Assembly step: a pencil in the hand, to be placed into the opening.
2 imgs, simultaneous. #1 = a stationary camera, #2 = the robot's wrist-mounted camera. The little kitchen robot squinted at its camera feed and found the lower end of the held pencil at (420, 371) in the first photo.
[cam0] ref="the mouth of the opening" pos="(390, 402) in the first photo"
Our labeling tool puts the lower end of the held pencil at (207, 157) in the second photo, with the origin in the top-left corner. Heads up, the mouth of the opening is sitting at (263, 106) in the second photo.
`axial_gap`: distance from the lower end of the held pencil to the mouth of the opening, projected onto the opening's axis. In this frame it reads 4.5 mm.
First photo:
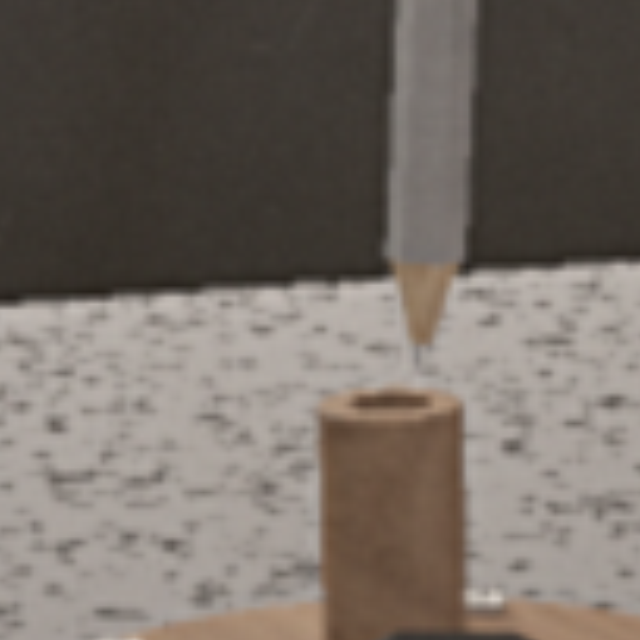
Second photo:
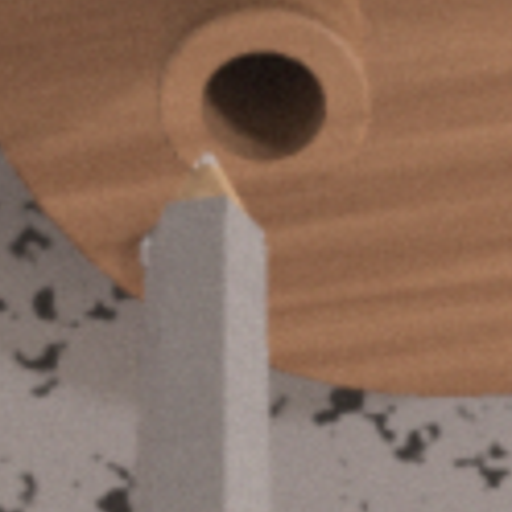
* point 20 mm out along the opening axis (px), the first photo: (387, 235)
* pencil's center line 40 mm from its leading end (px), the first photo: (435, 31)
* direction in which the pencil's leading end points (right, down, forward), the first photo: [-0.04, 0.99, 0.16]
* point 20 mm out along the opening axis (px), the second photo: (265, 214)
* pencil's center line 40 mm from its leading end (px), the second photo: (202, 445)
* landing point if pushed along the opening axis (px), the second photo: (207, 134)
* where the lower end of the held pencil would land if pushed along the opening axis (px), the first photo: (421, 408)
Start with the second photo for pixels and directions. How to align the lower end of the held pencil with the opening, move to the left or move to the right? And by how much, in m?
right, 0.0045 m
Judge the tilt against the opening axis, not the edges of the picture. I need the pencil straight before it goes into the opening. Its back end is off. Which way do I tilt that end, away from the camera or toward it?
Toward the camera.
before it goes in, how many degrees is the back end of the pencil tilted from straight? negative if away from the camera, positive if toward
-4°
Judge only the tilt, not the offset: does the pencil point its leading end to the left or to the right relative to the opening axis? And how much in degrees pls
0°
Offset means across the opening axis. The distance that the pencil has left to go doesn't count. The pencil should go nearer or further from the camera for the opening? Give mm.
Nearer, 2.6 mm.
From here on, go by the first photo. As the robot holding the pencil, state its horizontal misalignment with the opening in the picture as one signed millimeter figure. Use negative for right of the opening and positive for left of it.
-3.6 mm
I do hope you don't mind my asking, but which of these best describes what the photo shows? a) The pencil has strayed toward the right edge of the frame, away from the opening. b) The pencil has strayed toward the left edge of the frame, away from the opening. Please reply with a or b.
a
